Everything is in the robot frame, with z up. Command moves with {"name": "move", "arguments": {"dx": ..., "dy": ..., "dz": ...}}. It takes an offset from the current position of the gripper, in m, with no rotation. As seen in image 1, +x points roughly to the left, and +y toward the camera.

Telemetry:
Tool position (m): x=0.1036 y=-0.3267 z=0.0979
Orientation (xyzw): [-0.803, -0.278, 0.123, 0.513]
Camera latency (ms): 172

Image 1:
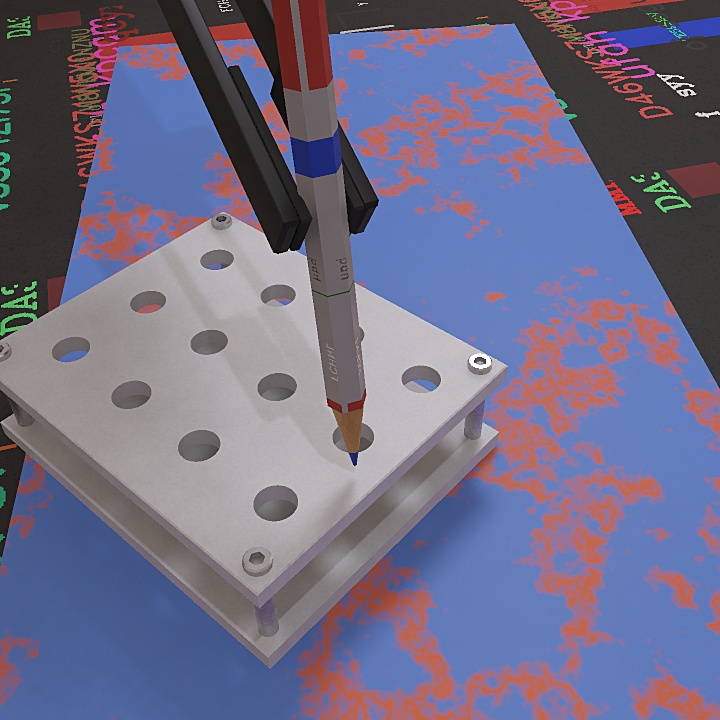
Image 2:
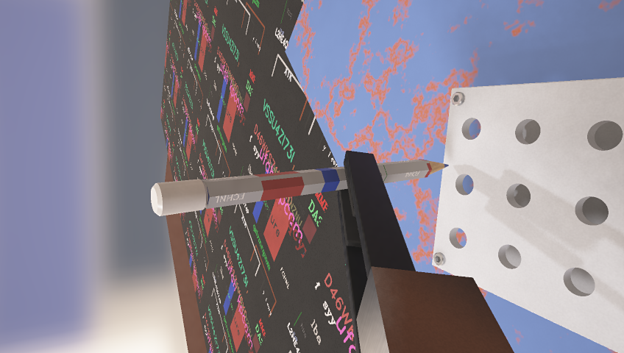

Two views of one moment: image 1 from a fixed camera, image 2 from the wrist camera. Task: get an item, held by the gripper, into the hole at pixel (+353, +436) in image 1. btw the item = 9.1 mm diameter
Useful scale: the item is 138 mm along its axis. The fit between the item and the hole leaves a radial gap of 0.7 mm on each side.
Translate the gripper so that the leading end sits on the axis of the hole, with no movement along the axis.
{"name": "move", "arguments": {"dx": 0.0017, "dy": -0.0116, "dz": 0.0000}}

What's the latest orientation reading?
[-0.803, -0.278, 0.123, 0.513]

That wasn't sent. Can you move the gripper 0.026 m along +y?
{"name": "move", "arguments": {"dx": 0.0000, "dy": 0.0260, "dz": 0.0000}}
